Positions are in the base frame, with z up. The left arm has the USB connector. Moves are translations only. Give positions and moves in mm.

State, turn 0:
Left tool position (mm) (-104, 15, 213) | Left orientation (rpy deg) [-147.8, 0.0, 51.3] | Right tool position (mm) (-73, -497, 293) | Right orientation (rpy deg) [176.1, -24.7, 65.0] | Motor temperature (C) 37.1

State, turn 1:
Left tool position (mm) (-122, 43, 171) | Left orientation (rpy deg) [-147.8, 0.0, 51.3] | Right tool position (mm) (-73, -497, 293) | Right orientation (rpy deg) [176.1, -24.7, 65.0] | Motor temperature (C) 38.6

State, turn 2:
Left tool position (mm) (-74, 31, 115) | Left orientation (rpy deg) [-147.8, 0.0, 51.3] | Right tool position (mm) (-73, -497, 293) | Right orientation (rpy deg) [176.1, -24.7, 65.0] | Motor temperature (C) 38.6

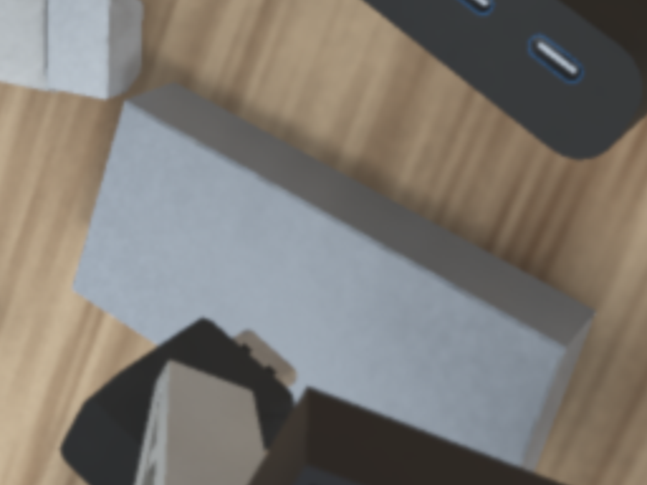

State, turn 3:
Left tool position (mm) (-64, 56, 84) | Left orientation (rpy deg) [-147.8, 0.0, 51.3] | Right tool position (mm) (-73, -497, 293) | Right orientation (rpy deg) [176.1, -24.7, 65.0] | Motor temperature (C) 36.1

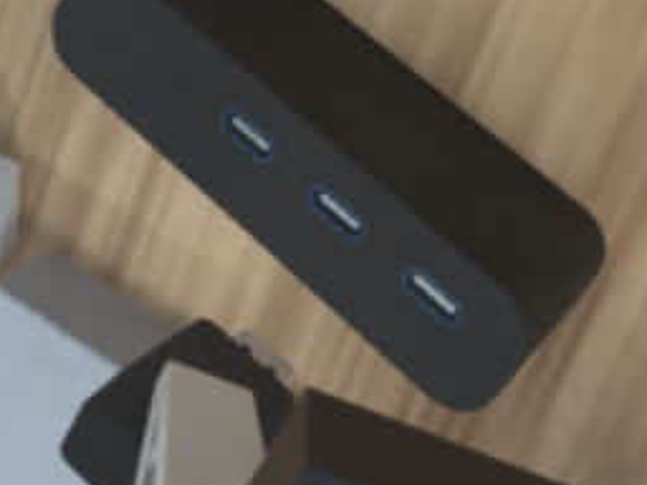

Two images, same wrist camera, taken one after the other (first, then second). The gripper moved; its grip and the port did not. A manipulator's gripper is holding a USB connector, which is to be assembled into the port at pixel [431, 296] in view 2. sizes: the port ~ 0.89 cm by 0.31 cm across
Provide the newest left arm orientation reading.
[-147.8, 0.0, 51.3]
